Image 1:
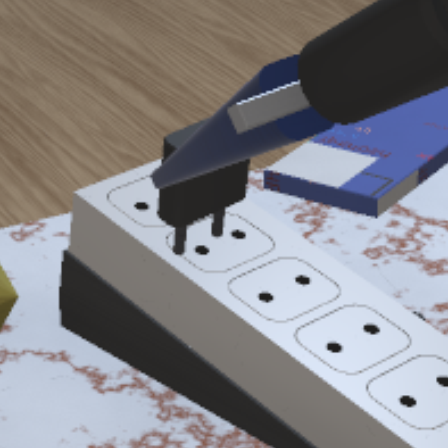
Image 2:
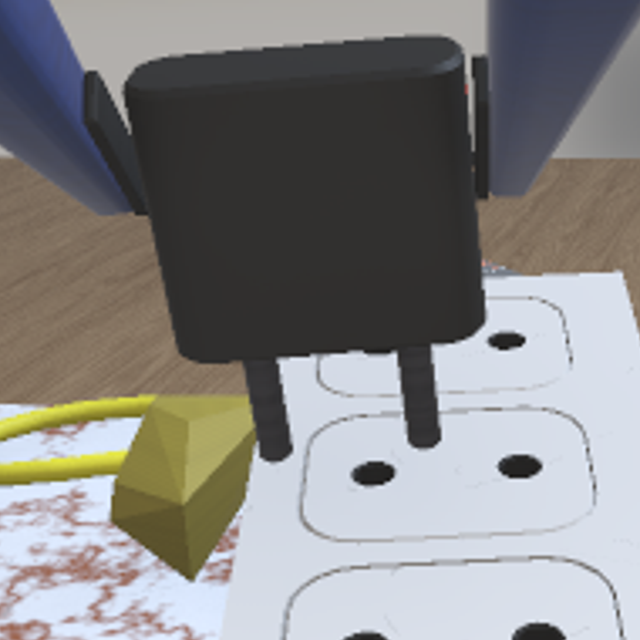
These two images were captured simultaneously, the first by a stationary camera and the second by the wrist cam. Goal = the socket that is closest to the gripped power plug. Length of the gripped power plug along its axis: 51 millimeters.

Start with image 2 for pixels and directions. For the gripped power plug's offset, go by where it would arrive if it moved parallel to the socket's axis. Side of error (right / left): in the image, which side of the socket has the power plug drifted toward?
Left
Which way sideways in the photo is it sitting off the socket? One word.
left
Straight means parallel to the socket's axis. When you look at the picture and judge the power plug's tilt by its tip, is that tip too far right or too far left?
The tip is too far right.
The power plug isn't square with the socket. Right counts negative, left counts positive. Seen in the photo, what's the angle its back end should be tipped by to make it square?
-2°
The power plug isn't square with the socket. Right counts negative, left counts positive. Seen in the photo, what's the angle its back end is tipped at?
2°
